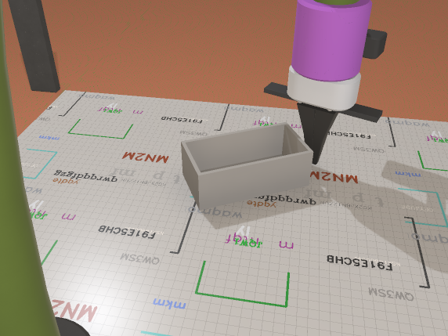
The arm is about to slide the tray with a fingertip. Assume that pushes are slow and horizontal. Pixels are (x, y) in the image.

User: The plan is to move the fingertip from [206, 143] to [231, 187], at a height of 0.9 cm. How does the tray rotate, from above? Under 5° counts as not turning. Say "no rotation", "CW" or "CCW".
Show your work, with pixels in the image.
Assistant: In the image, it goes mostly down.
The center of mass is at [245, 167]. Projected to the push's height, it's at [244, 173].
The push's line passes left of the center of mass.
Pushing down, left of the center of mass, turns it counterclockwise.
Answer: CCW
